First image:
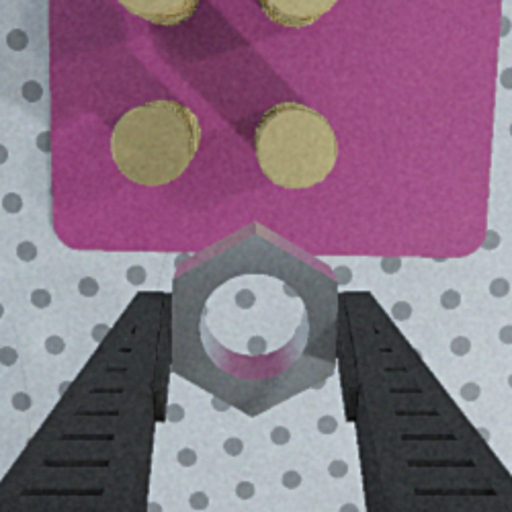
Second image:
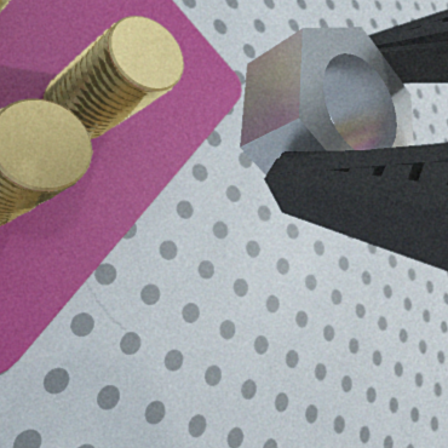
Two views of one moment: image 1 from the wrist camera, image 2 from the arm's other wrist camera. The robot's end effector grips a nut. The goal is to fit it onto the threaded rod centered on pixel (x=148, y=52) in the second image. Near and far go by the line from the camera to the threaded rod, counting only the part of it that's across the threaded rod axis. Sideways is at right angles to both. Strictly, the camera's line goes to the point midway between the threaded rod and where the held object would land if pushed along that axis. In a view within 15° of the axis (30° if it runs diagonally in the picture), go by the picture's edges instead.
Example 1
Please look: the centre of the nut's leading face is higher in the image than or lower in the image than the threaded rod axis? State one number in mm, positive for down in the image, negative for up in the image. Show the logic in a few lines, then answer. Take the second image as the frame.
Leading end at (303, 132), threaded rod at (148, 52)
Gap along the axis ≈ 26.1 mm
Pushed straight on, it lands at (215, 170)
Its miss has a component of 135.9 px down in the image
Scale that way ≈ 5.23 px/mm
Offset = 135.9 / 5.23 = 26.0 mm
Answer: +26.0
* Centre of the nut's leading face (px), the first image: (253, 306)
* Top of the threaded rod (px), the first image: (296, 148)
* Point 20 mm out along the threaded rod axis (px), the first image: (301, 158)
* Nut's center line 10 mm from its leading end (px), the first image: (254, 321)
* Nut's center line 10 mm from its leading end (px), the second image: (345, 112)
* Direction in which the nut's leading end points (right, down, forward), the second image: [-0.72, 0.27, 0.64]
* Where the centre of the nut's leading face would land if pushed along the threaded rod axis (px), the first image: (253, 274)
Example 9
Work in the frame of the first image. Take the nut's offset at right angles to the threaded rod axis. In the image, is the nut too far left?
Yes
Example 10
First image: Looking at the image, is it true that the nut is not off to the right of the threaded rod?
Yes
